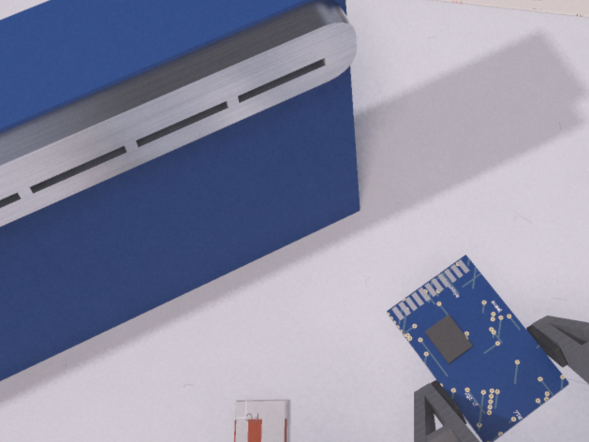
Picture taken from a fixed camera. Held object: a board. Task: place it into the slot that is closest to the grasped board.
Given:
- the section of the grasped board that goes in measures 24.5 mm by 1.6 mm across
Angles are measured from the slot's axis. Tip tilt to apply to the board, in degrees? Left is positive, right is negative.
-7°
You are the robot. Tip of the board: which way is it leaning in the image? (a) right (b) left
b
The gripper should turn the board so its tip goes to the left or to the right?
So the tip goes to the right.
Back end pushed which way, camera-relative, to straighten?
Toward the camera.
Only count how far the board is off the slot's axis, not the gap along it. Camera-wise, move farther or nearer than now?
Nearer
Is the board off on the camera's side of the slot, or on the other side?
the other side
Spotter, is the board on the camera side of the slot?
No
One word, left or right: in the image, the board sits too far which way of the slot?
right
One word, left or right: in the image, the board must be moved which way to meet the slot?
left
